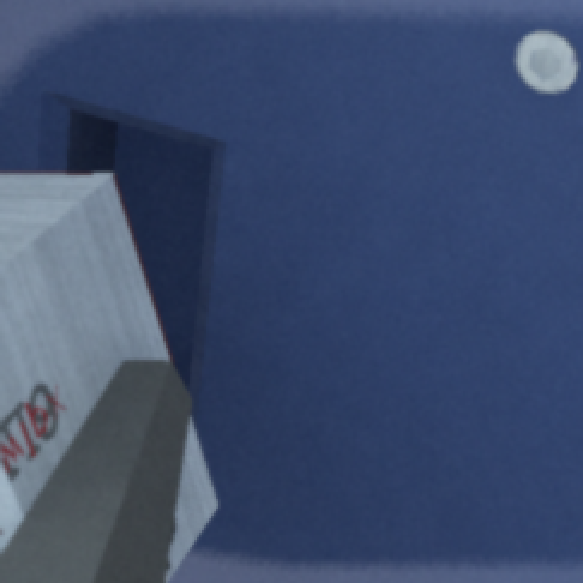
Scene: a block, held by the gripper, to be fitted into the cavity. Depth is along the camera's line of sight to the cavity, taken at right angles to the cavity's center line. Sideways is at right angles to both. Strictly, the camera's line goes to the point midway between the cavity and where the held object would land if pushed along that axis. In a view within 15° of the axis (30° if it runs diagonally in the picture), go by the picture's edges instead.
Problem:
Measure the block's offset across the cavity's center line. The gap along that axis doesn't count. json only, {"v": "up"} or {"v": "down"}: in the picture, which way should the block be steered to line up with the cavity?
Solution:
{"v": "up"}

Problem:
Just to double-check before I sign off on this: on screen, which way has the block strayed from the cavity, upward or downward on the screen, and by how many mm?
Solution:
Downward, 2.6 mm

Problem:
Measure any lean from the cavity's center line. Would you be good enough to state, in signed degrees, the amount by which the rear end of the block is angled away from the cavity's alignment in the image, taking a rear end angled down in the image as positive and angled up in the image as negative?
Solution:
+6°

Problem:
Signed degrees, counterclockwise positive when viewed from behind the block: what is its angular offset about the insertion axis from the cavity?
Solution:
+17

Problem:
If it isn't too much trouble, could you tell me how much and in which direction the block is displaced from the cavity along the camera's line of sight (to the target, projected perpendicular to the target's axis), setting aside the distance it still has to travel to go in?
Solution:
1.9 mm toward the camera

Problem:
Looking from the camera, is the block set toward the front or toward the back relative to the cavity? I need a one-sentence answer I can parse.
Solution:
It is set toward the front.
